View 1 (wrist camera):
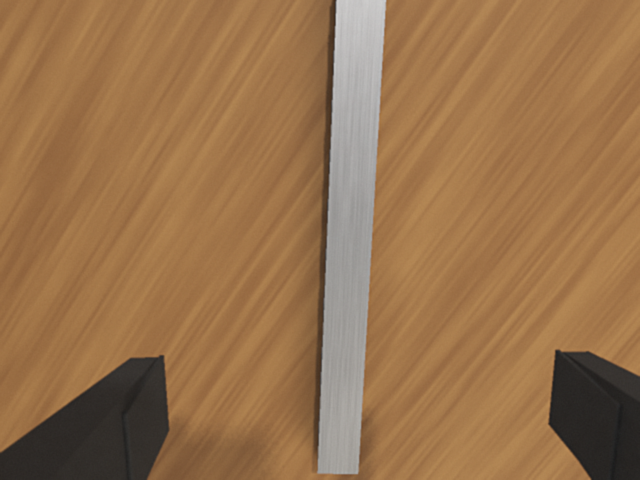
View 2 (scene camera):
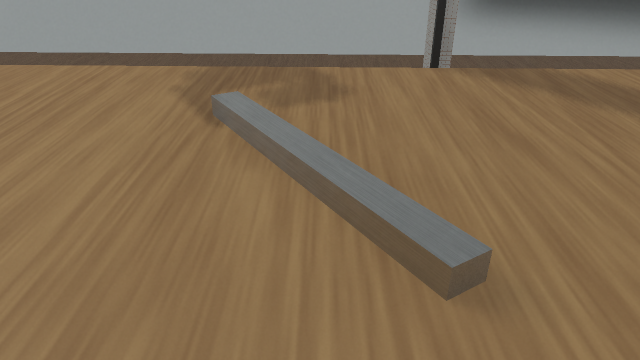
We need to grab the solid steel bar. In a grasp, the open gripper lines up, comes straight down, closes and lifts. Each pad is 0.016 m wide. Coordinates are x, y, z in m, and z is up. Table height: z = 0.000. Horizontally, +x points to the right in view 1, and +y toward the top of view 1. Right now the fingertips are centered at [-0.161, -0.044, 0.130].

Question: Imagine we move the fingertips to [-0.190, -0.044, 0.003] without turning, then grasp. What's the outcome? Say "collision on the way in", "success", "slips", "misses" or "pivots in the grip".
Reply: collision on the way in

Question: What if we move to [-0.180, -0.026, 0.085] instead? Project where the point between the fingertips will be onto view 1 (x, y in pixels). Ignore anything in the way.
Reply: [275, 253]

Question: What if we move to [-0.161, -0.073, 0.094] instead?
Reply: [346, 425]

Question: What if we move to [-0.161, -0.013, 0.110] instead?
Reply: [353, 218]

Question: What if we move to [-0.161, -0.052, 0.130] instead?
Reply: [360, 426]

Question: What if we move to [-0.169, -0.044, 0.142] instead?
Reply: [323, 424]

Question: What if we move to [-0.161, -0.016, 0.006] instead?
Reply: [332, 184]

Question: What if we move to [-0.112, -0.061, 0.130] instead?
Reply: [595, 462]

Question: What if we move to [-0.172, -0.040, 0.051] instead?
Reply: [305, 267]
